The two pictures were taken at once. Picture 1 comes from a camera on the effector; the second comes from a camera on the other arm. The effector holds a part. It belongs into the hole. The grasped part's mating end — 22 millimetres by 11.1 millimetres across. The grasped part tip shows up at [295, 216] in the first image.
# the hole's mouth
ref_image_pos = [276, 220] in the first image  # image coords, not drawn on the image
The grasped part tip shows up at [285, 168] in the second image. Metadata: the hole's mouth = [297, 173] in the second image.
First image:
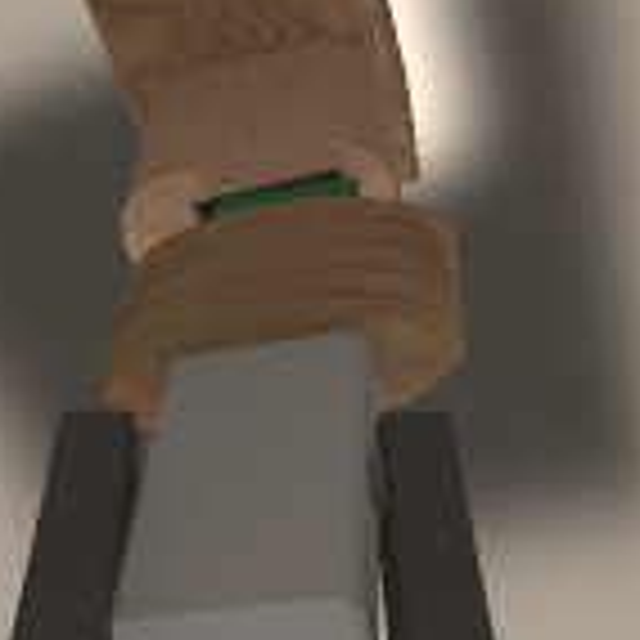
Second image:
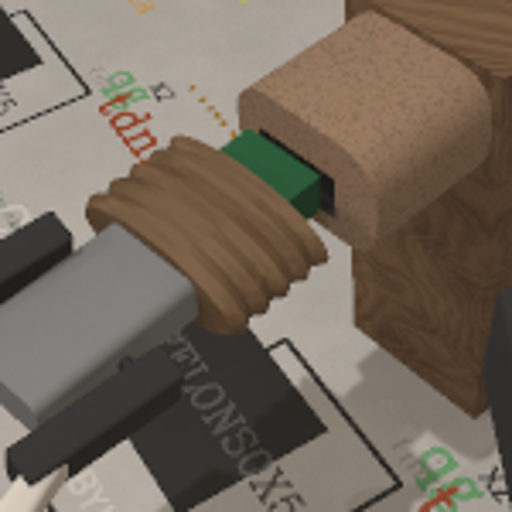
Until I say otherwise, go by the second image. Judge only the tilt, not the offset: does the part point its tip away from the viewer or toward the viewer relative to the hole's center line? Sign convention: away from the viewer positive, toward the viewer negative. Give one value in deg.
1

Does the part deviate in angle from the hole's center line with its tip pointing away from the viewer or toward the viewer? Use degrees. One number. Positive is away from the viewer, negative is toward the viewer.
1

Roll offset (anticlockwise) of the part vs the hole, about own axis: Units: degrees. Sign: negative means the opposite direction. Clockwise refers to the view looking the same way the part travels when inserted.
-2

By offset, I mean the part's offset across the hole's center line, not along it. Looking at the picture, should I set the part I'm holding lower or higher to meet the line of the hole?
lower

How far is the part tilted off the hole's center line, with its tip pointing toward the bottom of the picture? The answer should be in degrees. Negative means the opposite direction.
-2

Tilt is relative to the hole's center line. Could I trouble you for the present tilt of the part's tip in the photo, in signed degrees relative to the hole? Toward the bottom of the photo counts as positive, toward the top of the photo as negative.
-2°

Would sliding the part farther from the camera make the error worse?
Yes

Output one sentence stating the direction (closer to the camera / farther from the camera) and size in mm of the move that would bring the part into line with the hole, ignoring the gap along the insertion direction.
Move it 2.1 mm closer to the camera.

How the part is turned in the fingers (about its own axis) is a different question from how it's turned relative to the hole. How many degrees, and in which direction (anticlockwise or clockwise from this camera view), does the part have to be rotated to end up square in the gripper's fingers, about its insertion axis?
15°, clockwise

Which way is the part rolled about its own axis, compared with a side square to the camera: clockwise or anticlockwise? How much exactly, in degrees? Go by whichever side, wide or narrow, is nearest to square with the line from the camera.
Anticlockwise, 34°

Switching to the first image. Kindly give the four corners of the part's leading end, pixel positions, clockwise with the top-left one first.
[221, 199], [354, 176], [368, 233], [239, 254]

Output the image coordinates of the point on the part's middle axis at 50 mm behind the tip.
[267, 440]

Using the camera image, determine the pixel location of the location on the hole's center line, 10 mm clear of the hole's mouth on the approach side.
[274, 255]

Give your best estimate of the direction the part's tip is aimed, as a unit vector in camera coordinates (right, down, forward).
[0.04, -0.60, 0.80]

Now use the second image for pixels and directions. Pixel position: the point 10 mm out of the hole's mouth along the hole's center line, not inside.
[263, 196]

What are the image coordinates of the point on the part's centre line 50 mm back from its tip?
[114, 300]

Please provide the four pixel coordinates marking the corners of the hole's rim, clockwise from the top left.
[261, 130], [331, 180], [333, 216], [264, 166]

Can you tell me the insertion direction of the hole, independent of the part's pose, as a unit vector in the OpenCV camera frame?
[0.72, -0.51, 0.47]

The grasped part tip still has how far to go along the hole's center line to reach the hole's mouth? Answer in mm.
0.6 mm

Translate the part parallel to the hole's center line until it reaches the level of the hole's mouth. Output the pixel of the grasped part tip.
[287, 166]

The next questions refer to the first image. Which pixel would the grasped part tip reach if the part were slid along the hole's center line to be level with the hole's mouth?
[295, 214]

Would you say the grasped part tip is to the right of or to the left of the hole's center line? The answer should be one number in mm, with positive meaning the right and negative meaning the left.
2.9
